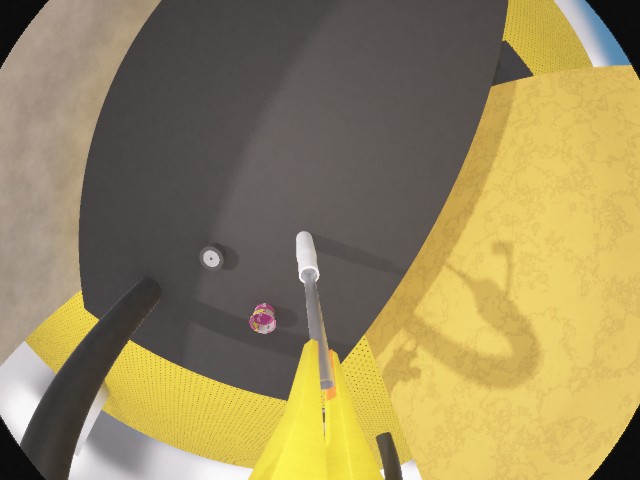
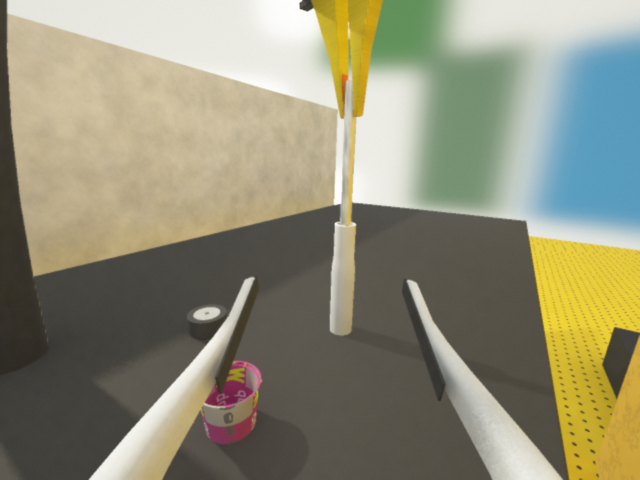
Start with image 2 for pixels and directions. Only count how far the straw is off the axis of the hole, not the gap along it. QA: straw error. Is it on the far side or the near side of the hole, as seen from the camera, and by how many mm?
Near side, 2.6 mm
